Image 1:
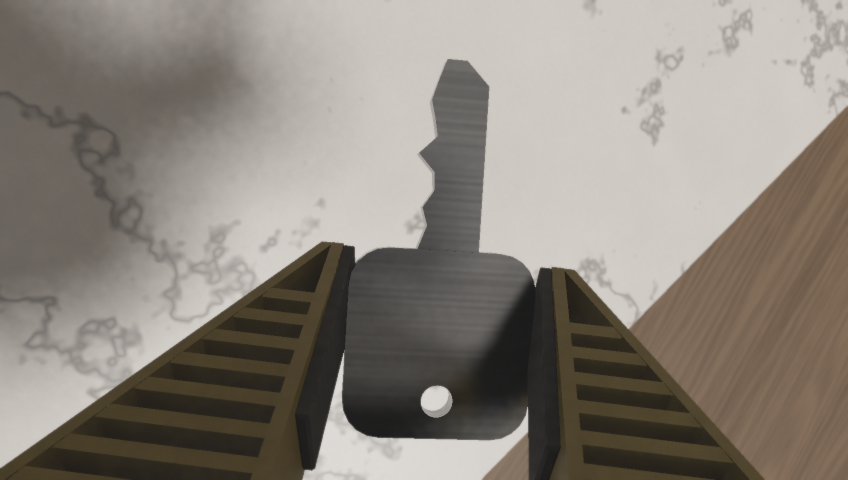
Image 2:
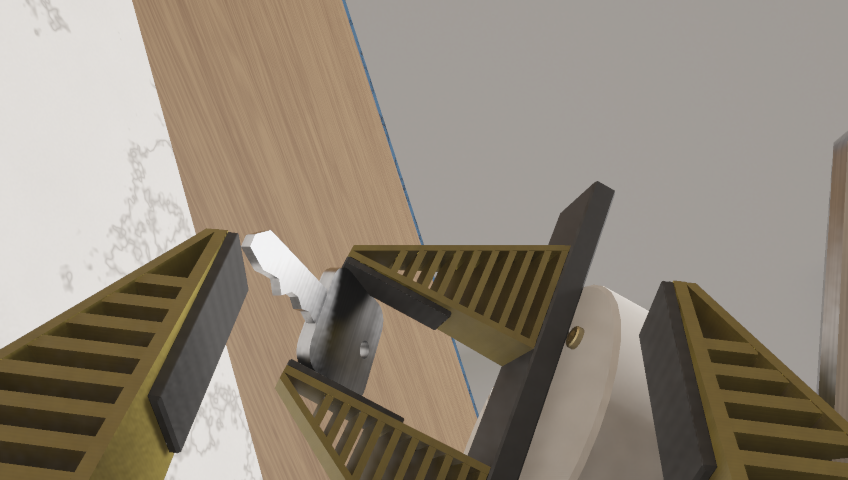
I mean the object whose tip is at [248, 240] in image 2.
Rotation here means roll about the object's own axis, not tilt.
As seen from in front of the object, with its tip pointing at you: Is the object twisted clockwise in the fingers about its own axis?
no
